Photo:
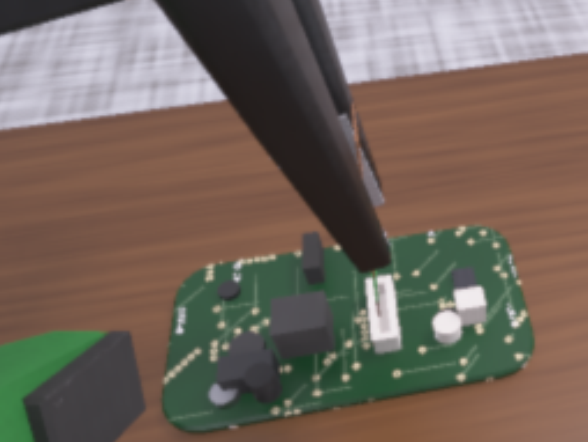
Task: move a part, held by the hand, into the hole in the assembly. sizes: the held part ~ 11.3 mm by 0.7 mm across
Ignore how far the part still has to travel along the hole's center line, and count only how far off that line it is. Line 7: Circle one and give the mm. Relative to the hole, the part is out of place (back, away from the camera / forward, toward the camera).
Forward, toward the camera, 2.8 mm
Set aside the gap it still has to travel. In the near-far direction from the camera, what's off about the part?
It's too near the camera.
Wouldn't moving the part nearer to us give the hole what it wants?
No
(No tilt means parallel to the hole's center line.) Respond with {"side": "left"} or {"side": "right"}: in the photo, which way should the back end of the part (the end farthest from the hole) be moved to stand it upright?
{"side": "left"}
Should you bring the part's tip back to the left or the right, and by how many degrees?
The right, 4.9°
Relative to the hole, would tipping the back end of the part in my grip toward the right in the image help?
No
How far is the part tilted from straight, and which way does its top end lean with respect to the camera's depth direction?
6.7 degrees, top end away from the camera
